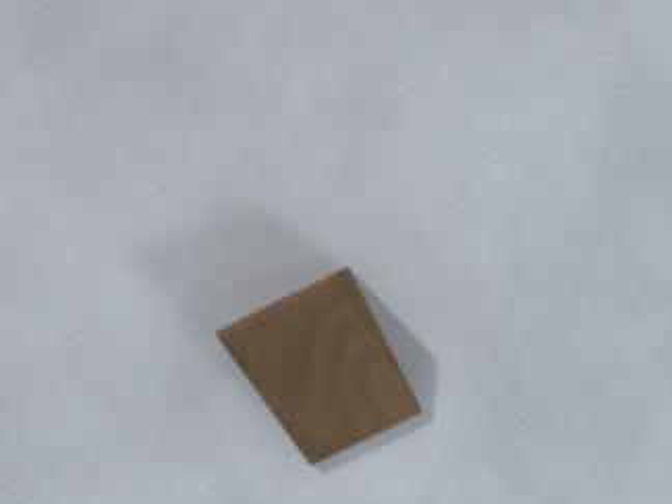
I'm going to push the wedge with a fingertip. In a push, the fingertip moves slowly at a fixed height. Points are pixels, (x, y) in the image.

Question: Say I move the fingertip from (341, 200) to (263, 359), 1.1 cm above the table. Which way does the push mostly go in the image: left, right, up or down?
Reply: down

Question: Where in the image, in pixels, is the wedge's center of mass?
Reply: (315, 352)

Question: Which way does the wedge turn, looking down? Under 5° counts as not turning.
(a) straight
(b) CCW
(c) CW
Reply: b
